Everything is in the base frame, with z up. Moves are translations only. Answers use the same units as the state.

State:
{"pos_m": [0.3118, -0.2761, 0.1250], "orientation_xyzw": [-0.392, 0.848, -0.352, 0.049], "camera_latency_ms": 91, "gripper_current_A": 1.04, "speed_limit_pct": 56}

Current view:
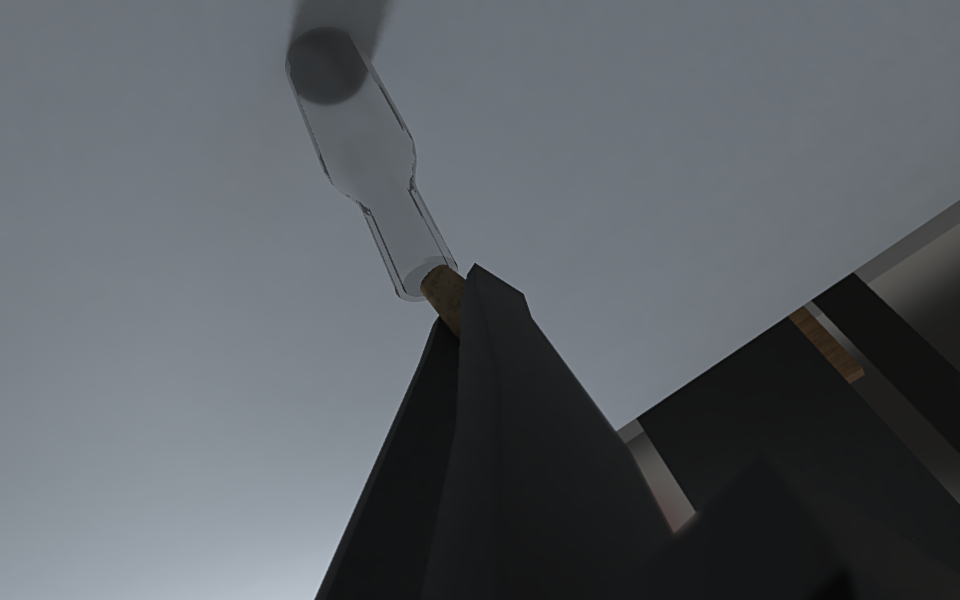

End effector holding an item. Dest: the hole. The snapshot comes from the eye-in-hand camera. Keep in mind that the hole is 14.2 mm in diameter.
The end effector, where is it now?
[0.3118, -0.2761, 0.1250]
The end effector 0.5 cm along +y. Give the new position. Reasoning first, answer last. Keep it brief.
Now at [0.3118, -0.2761, 0.1250]
Move by [0.0000, 0.0050, 0.0000]
x: 0.3118 + 0.0000 = 0.3118
y: -0.2761 + 0.0050 = -0.2711
z: 0.1250 + 0.0000 = 0.1250
=> [0.3118, -0.2711, 0.1250]
